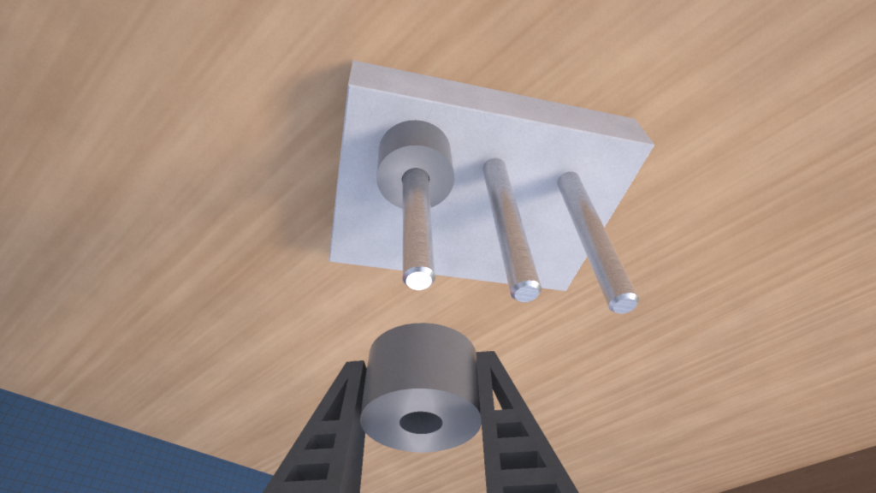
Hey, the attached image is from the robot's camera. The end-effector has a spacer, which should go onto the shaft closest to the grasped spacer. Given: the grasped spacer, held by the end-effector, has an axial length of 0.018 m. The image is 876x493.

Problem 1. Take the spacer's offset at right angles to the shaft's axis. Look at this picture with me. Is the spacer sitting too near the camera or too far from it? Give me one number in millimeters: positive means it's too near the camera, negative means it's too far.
-7.5 mm
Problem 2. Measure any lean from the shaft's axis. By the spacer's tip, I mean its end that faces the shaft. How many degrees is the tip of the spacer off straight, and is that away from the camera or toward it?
2°, away from the camera
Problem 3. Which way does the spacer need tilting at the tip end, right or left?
Left
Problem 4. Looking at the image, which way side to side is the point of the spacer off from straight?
Right
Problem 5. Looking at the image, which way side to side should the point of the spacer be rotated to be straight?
Left
